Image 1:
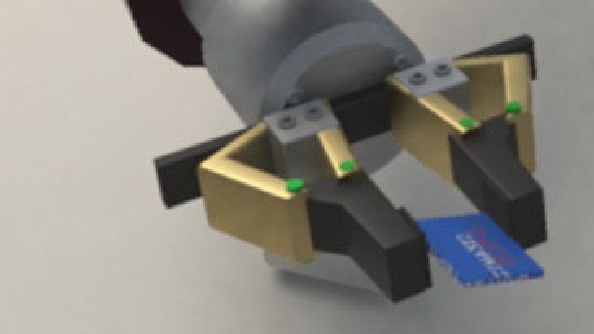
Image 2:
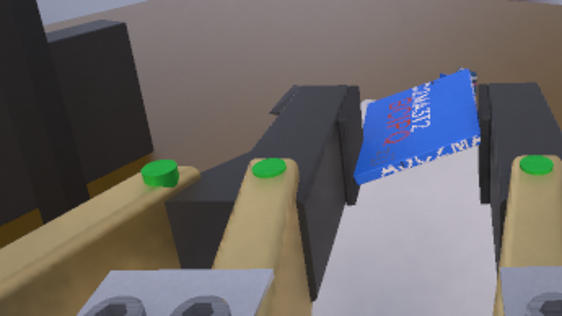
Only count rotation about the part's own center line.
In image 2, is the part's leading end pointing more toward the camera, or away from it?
away
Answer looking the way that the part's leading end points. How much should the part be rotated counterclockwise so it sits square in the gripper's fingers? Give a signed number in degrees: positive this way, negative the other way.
-19
